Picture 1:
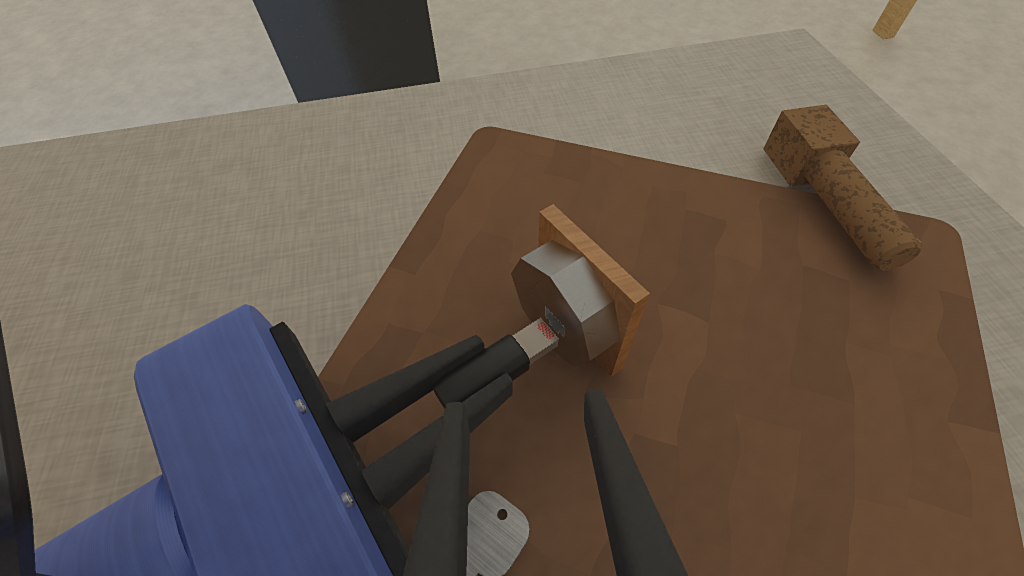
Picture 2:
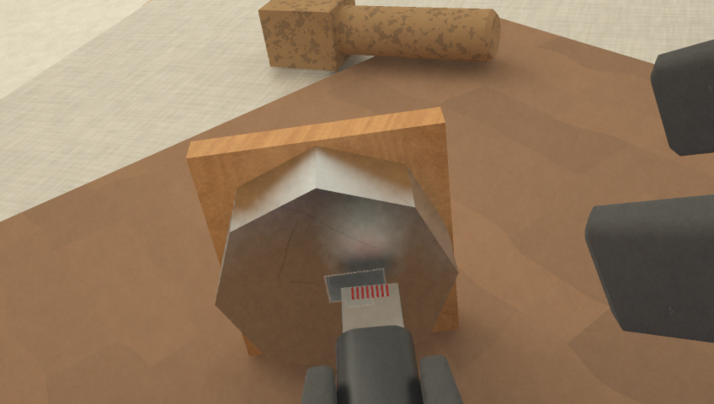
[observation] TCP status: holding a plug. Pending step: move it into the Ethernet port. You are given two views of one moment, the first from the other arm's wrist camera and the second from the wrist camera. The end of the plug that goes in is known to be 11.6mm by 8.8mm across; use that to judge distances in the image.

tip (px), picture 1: (549, 331)
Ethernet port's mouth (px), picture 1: (554, 321)
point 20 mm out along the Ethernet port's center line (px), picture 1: (514, 347)
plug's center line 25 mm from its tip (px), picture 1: (498, 365)
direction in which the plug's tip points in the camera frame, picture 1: [0.81, -0.49, 0.31]
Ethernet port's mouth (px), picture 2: (356, 285)
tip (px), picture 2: (370, 296)
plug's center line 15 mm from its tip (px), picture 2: (375, 350)
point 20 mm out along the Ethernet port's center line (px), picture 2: (361, 356)
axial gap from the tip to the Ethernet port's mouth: 5 mm
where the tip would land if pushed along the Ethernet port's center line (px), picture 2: (368, 280)
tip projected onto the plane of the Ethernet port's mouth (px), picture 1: (559, 325)

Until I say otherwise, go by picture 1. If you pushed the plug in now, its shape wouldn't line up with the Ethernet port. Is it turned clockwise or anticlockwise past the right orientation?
It's turned clockwise past it.

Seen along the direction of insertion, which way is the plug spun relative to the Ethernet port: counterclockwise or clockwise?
It's spun clockwise.

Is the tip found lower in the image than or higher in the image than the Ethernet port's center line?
lower

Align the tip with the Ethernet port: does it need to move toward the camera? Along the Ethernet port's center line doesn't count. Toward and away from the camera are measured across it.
no

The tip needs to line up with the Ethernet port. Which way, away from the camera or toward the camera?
away
